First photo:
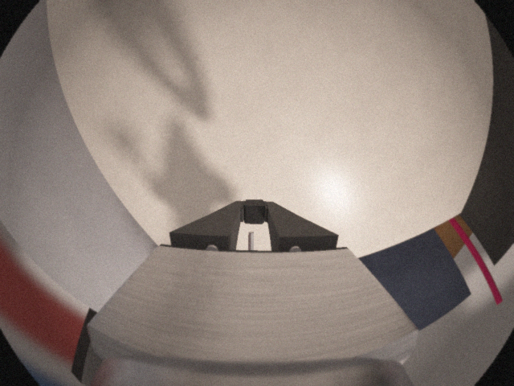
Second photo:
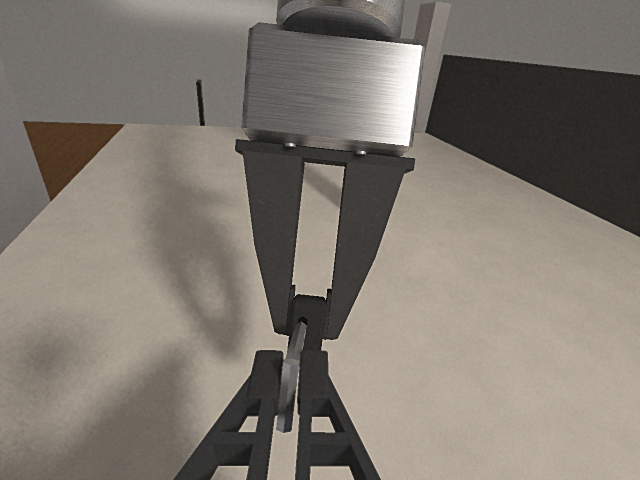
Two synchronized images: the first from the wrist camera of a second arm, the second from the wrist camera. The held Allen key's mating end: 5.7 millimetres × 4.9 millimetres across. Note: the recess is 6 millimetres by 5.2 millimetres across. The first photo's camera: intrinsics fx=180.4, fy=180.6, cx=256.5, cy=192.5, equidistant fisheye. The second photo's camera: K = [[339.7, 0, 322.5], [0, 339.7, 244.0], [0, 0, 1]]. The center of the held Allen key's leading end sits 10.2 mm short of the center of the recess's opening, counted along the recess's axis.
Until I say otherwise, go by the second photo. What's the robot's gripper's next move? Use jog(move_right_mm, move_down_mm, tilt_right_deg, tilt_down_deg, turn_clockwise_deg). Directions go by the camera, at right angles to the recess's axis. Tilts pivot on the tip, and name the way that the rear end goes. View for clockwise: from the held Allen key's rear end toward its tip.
jog(0.0, 0.0, 0, 0, 0)
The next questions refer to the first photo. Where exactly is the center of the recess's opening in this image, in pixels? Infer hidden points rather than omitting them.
(251, 221)
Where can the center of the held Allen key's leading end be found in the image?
(251, 232)
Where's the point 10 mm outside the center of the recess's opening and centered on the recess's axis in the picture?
(251, 231)
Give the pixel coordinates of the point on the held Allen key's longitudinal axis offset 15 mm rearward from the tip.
(251, 247)
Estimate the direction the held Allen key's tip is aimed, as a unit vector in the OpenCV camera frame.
[0.02, -0.99, -0.11]
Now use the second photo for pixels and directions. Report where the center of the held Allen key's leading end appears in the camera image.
(301, 327)
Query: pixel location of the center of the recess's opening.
(302, 322)
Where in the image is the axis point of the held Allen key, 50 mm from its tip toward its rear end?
(291, 367)
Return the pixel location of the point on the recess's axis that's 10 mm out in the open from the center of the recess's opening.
(301, 327)
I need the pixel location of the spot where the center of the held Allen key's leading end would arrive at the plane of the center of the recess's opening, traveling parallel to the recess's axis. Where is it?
(302, 322)
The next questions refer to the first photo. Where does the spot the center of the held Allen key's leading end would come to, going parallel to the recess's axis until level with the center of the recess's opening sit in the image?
(251, 221)
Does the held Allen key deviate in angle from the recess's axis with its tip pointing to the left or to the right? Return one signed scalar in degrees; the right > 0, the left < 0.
0.1
